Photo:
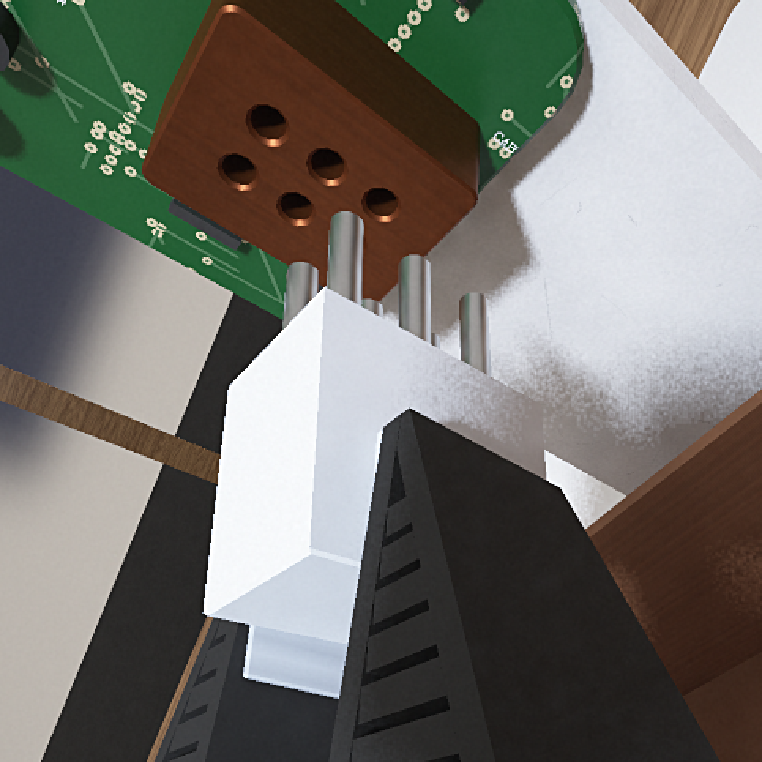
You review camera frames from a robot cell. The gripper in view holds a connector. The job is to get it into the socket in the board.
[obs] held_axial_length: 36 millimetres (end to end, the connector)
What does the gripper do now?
Tilt the connector's tail end 4° left and 3° to the near side, pivoting on its leading end. Move the connector 10.4 mm left and 10.1 mm to the far side. Then guide it straight in.
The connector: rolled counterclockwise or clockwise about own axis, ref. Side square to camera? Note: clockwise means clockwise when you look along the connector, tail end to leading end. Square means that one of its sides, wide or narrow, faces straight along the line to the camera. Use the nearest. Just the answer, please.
clockwise
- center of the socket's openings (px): [311, 188]
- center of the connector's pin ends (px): [390, 288]
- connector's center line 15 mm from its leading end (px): [389, 410]
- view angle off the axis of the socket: 39°
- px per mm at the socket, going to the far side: 6.8
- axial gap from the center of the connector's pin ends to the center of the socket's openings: 24.3 mm
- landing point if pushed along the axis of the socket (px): [406, 137]
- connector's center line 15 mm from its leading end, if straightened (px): [378, 404]
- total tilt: 5°
